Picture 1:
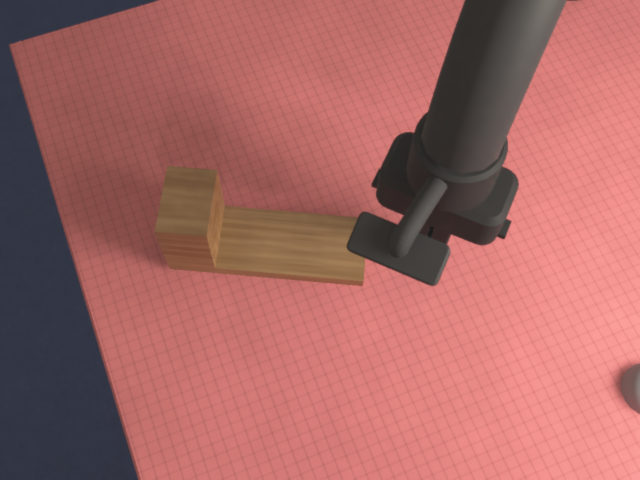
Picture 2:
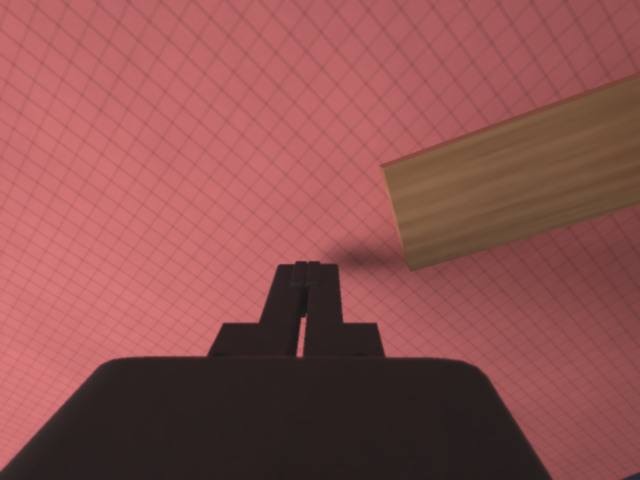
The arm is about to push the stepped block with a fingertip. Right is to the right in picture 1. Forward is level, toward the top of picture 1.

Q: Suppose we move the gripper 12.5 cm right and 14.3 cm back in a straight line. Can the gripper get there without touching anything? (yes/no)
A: yes
